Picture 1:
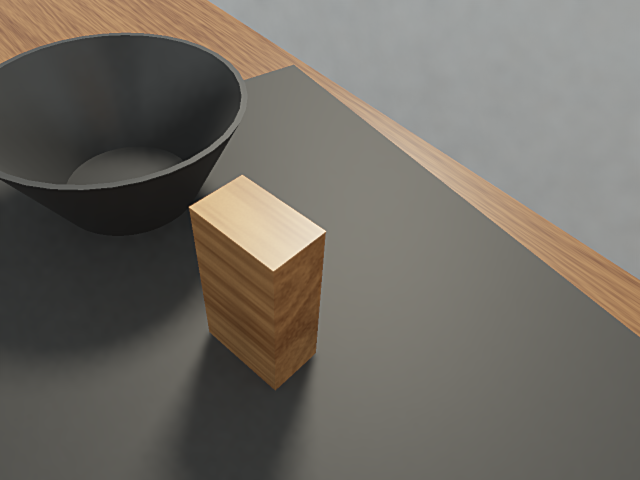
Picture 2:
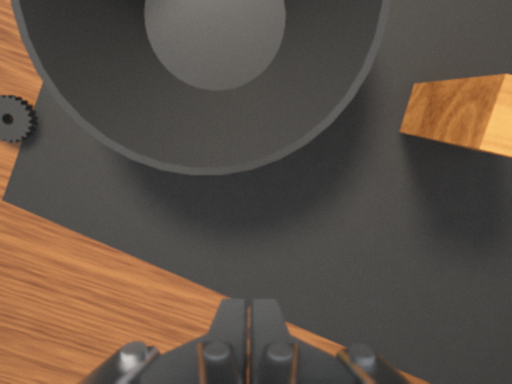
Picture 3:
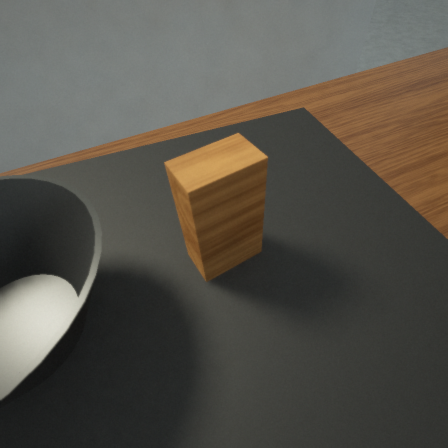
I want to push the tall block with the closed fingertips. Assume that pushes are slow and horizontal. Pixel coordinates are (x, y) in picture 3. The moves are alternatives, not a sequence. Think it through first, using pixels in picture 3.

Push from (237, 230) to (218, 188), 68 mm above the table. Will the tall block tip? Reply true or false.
Center of mass: (220, 214)
The push is 68 mm up, and the edge of the base is 15 mm past the center of mass.
Tipping takes table friction over about 0.2, and most tables have more.
Answer: true

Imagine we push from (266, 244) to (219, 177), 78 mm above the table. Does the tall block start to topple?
Center of mass: (220, 214)
The push is 78 mm up, and the edge of the base is 15 mm past the center of mass.
Tipping takes table friction over about 0.2, and most tables have more.
Answer: Yes
